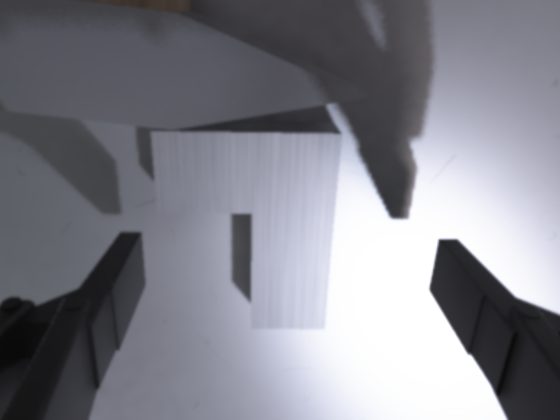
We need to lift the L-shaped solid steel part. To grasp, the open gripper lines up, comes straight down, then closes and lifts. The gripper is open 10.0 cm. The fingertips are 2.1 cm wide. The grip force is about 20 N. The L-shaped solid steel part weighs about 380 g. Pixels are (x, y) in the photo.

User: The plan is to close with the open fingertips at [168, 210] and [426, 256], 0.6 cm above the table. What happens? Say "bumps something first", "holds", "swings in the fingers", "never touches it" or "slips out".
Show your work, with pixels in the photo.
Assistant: Way in: a finger hits the L-shaped solid steel part at [166, 194].
Answer: bumps something first
